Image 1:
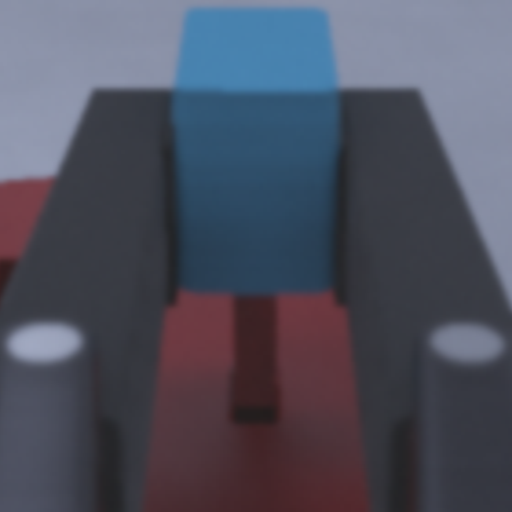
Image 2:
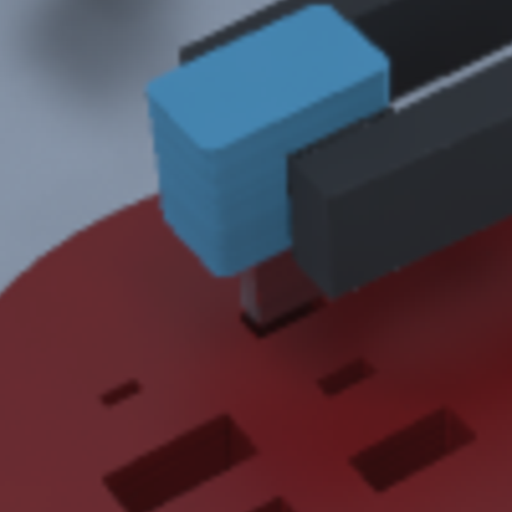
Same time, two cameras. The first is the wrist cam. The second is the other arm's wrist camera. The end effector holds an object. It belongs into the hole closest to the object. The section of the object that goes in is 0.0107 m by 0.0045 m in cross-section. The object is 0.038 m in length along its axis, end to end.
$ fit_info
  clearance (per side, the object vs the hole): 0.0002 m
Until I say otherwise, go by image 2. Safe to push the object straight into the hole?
Yes. It's lined up and straight, so slide it straight in.
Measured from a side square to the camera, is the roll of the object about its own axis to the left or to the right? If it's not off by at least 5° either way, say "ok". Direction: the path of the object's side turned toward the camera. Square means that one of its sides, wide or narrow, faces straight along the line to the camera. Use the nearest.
Right
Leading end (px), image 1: (255,380)
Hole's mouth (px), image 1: (254,393)
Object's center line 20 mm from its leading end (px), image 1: (255,210)
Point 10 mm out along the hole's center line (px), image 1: (254,310)
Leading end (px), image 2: (284,300)
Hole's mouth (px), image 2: (283,309)
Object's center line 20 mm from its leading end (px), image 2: (275,187)
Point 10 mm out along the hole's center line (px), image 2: (279,255)
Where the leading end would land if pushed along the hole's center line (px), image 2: (285,308)
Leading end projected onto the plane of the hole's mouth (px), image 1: (255,394)
